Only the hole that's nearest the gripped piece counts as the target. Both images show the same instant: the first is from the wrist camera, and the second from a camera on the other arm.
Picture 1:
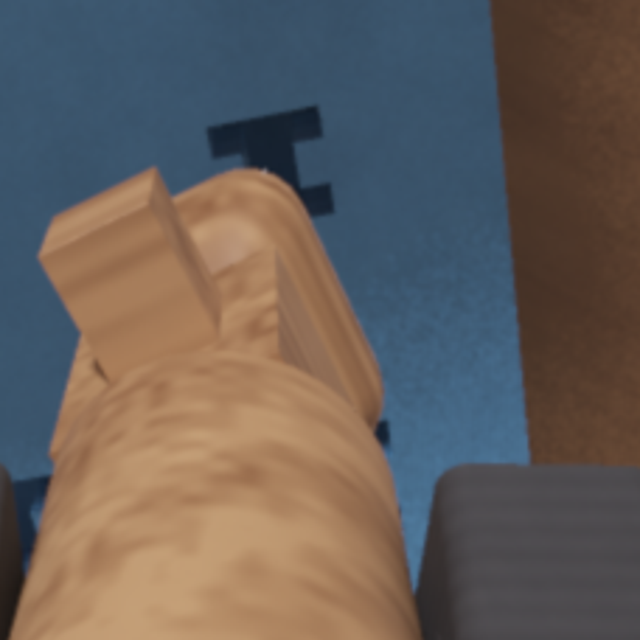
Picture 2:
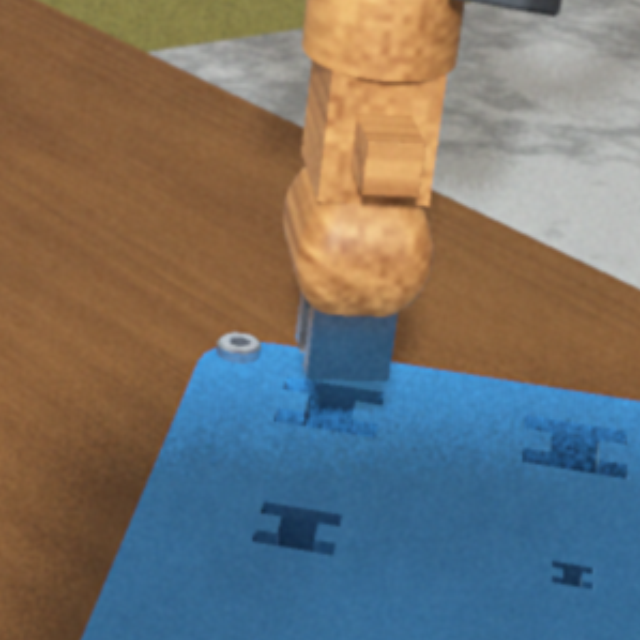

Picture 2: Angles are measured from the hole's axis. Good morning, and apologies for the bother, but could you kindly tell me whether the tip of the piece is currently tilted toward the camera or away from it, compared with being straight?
Away
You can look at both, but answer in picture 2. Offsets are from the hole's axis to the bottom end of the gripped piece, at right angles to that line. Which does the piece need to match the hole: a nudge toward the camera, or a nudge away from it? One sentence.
It needs a nudge away from the camera.
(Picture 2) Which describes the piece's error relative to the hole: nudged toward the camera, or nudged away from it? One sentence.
It's nudged toward the camera.
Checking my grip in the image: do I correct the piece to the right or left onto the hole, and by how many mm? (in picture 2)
Left, 2.9 mm
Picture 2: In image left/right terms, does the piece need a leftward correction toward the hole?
Yes
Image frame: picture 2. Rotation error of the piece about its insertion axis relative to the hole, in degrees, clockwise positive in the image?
-15
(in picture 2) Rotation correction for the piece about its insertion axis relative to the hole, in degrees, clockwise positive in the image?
+15
